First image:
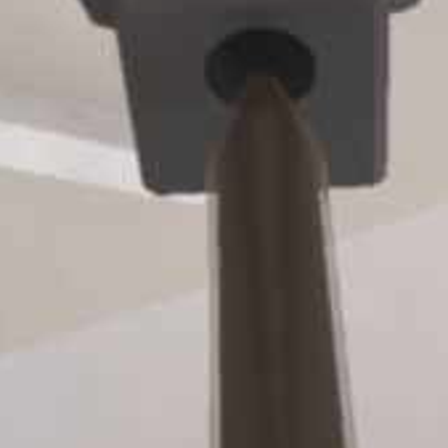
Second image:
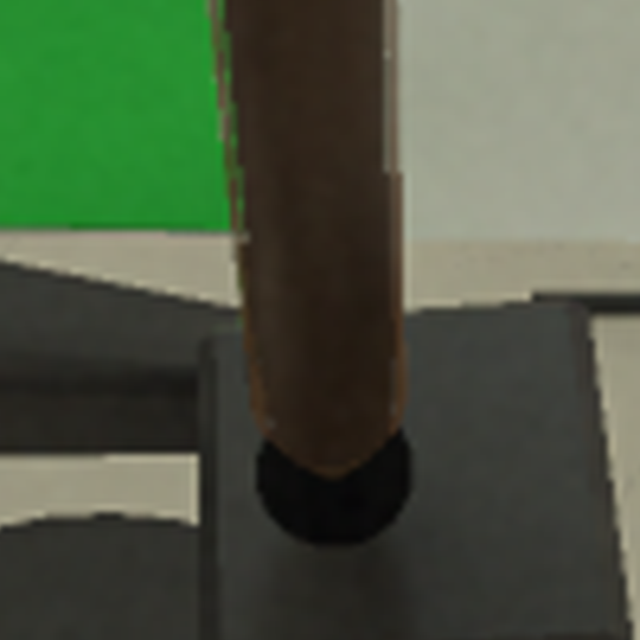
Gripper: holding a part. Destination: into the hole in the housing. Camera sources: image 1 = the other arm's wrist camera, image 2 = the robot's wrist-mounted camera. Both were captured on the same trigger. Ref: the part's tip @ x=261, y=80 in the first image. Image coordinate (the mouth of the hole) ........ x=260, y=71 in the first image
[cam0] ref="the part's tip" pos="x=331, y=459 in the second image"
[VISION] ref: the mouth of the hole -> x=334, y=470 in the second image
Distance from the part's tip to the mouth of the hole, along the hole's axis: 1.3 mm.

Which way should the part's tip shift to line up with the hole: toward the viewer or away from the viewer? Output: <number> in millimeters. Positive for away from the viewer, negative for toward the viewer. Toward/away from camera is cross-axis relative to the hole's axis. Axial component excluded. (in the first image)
0.0
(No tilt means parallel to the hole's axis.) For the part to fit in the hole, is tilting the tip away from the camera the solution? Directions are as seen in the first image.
Yes
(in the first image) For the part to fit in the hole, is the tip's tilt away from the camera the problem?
No
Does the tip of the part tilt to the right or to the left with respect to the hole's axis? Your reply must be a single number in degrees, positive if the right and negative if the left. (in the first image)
0
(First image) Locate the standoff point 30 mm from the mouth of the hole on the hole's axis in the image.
x=275, y=354
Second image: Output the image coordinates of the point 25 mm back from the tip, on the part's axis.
x=319, y=262
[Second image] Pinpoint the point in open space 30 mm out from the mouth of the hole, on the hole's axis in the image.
x=278, y=232
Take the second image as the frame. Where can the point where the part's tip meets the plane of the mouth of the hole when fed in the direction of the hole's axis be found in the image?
x=333, y=468
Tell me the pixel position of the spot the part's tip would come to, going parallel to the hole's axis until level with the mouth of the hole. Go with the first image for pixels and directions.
x=261, y=70
